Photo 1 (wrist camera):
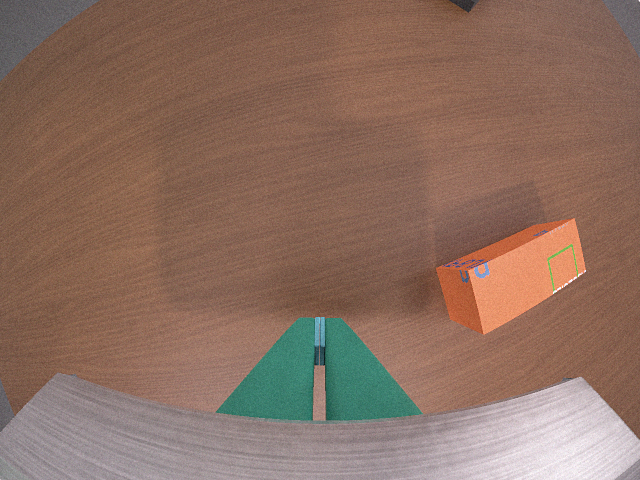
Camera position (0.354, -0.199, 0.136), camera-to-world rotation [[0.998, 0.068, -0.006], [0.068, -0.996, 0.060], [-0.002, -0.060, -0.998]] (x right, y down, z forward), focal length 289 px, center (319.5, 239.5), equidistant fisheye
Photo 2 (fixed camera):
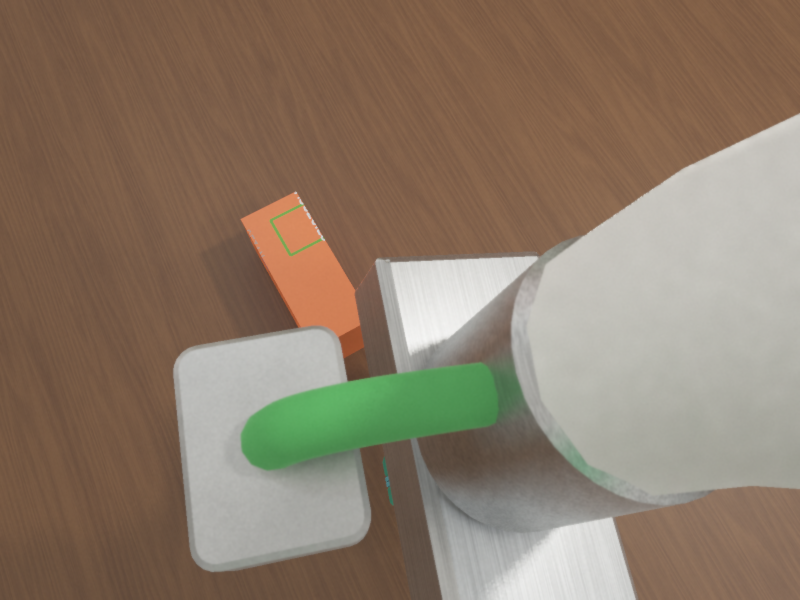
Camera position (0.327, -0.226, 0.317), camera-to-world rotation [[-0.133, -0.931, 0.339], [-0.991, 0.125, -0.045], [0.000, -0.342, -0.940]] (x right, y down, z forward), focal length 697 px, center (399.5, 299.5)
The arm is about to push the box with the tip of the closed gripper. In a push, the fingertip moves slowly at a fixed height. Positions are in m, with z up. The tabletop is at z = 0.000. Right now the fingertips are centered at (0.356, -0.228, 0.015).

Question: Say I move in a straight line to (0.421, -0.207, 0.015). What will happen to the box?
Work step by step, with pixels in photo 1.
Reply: The push goes from (319, 326) to (465, 283).
In photo 1, it goes mostly right.
The center of mass is at (515, 270).
The push's line passes through the center of mass.
Pushing right, through the center of mass, slides it with almost no turn.
Answer: It slides along with almost no turn.
